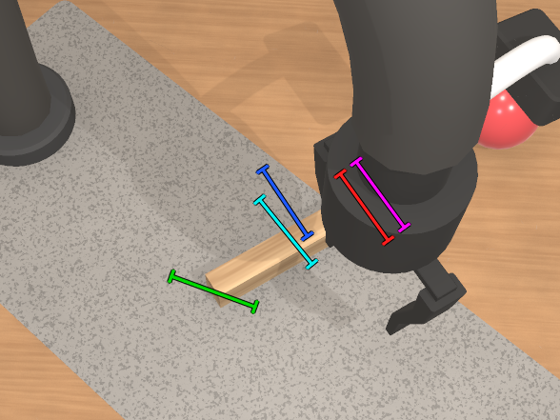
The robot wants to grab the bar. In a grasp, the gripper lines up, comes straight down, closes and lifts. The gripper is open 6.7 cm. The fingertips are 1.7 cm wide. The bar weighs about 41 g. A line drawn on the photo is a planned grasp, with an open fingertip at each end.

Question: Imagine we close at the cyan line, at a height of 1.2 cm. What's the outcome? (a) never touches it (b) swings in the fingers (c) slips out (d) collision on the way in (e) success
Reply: e
